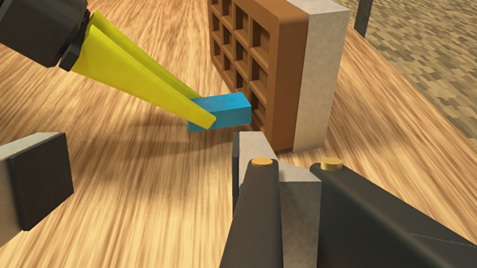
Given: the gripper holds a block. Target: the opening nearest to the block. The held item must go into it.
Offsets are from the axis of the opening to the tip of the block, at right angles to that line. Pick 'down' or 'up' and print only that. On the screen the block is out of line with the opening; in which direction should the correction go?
down

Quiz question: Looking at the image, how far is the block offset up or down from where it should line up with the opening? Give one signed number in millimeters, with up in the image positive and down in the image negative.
+4.4 mm

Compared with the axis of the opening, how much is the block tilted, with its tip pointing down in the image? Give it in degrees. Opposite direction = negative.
2

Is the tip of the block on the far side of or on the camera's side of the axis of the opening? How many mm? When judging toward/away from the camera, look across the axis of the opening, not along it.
Hard to tell from this view: probably between 1.0 mm to the far side and 14.0 mm to the far side. A closer look or another angle would help.

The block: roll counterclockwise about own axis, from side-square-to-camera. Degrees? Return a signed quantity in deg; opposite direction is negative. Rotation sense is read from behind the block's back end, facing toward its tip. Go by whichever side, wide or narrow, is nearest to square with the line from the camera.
-28

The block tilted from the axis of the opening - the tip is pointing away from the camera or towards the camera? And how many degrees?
towards, 3 deg

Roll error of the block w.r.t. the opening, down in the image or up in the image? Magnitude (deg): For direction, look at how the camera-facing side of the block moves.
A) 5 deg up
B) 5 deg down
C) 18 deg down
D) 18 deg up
A

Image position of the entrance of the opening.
(256, 110)

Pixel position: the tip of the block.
(246, 107)

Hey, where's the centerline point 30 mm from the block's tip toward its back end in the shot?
(214, 111)

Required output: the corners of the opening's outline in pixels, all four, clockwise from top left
(249, 88), (265, 109), (263, 132), (249, 110)

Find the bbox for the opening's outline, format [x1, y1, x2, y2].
[249, 88, 265, 132]

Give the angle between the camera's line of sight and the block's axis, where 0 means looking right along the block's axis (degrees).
76 deg

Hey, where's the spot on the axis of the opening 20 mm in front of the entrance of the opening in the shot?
(235, 114)

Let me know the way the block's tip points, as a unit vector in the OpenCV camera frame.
[0.97, -0.16, 0.21]

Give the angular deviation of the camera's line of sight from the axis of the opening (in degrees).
72 deg

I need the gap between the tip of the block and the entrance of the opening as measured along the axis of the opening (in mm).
6.8 mm

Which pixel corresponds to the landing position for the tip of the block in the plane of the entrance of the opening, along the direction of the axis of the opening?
(253, 105)

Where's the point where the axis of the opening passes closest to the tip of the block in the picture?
(249, 111)

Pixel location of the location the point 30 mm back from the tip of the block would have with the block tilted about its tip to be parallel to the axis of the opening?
(215, 112)
